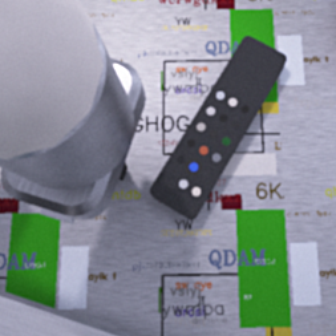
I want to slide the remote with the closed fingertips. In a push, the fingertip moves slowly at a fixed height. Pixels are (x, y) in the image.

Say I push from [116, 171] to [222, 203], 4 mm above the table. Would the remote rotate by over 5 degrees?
Yes
